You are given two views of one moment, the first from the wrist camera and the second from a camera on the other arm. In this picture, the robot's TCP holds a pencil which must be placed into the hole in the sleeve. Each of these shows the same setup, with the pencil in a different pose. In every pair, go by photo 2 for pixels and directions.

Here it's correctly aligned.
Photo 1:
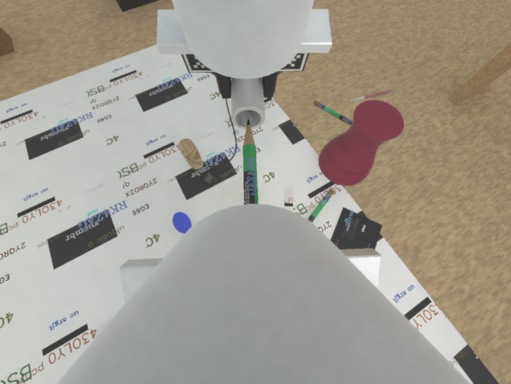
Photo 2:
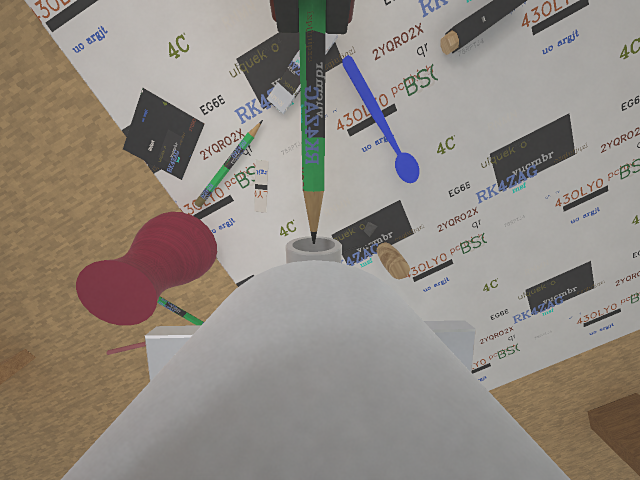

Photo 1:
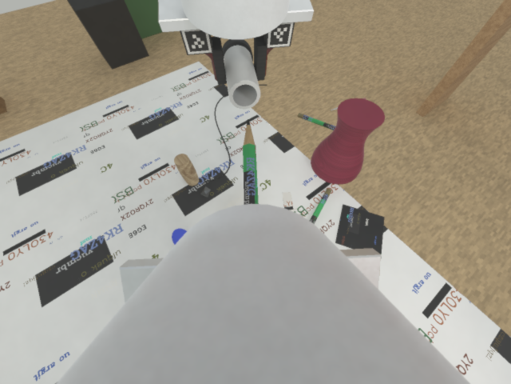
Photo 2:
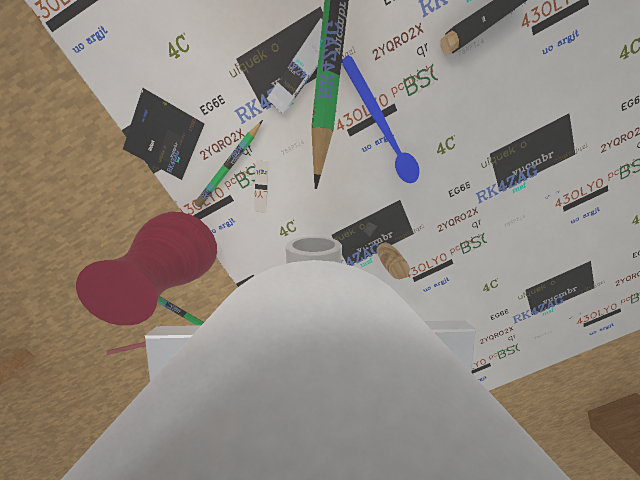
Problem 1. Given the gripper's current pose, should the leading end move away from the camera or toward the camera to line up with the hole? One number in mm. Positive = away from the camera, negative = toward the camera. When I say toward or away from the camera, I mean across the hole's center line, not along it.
-1.6
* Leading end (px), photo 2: [315, 188]
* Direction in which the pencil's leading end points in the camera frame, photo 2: [-0.12, 0.98, 0.16]

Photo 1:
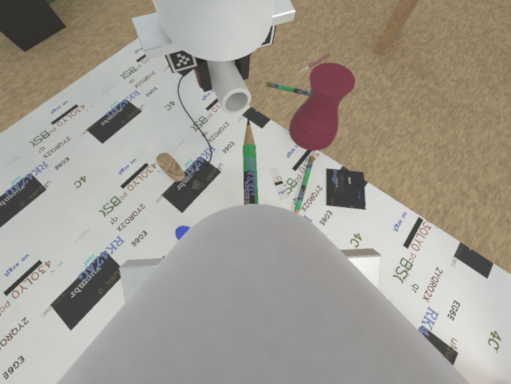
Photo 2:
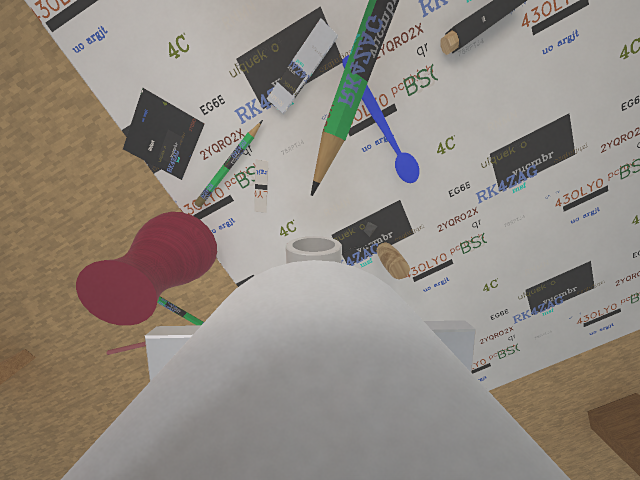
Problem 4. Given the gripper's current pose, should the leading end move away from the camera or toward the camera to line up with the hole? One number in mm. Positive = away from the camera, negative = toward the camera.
4.6
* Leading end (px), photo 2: [311, 195]
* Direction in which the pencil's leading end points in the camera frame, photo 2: [-0.36, 0.89, 0.29]

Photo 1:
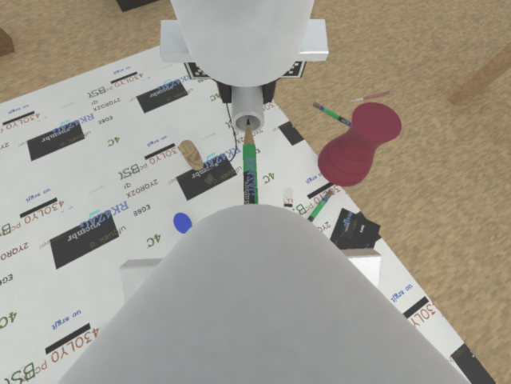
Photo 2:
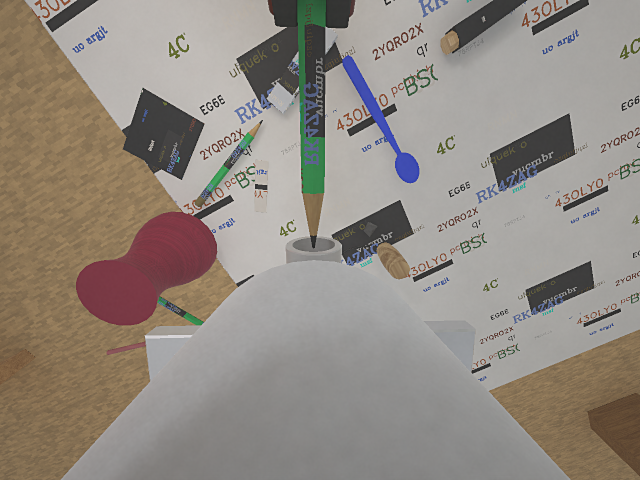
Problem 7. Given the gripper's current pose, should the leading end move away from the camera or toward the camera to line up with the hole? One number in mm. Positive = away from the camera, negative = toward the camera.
4.7
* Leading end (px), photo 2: [313, 247]
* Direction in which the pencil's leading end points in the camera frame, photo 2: [-0.01, 0.95, 0.32]

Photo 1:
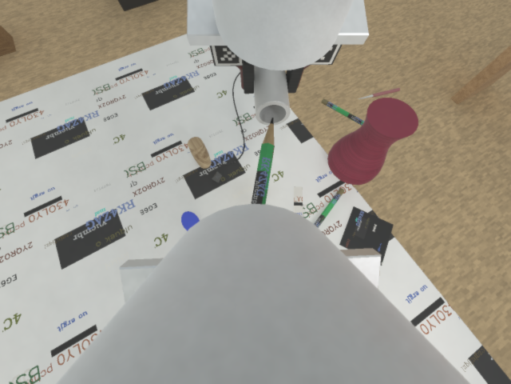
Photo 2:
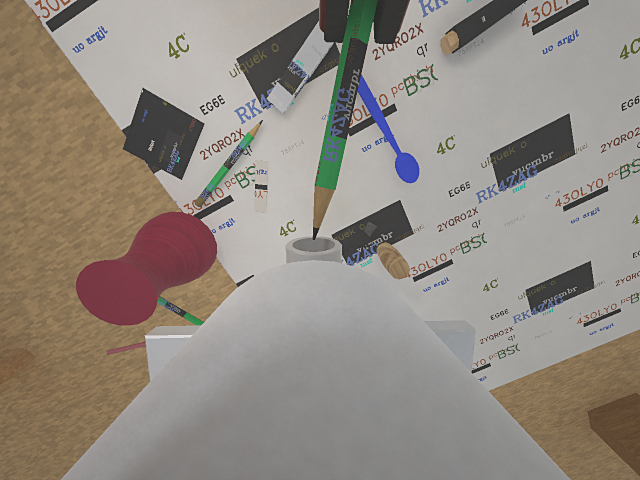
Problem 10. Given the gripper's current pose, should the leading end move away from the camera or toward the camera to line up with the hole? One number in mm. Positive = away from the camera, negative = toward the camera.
-1.2
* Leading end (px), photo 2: [313, 239]
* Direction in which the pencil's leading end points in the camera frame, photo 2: [-0.21, 0.94, 0.26]

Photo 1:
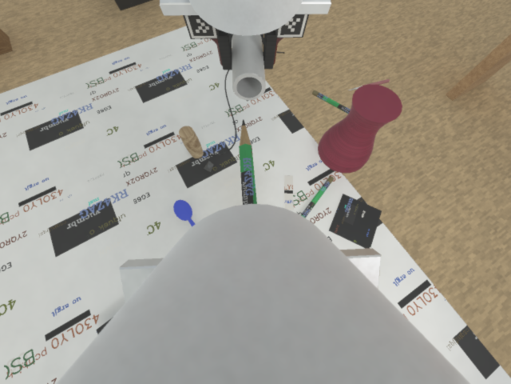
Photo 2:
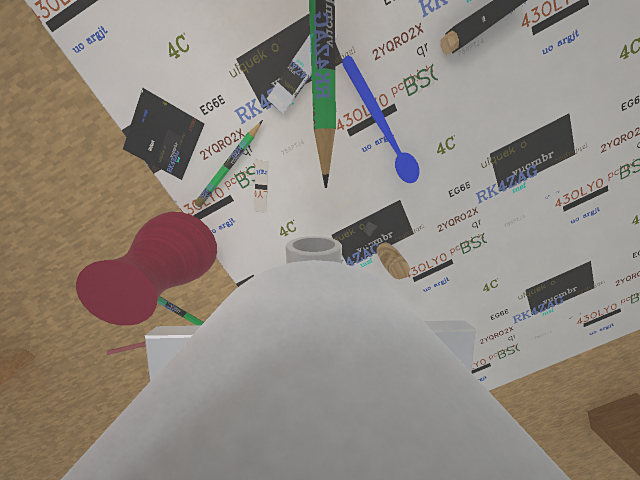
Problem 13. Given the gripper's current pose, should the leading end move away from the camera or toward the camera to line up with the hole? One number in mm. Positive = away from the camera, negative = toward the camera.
-5.4
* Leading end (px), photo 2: [325, 187]
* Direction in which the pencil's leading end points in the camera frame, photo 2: [0.03, 0.95, 0.32]
